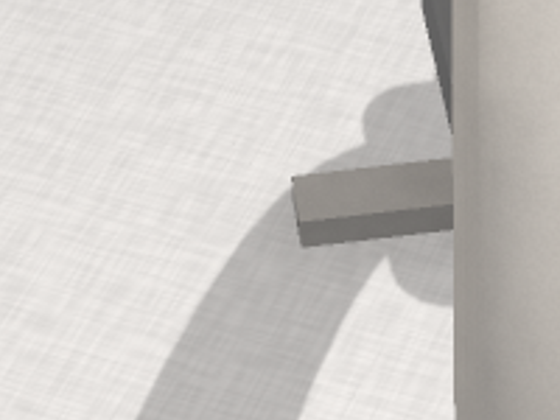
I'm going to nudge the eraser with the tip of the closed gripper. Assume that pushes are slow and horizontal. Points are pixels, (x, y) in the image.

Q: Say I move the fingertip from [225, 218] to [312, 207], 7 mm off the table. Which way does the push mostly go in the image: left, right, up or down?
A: right

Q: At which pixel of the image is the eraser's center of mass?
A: [378, 202]

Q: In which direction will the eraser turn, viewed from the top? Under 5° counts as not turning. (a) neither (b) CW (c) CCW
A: a
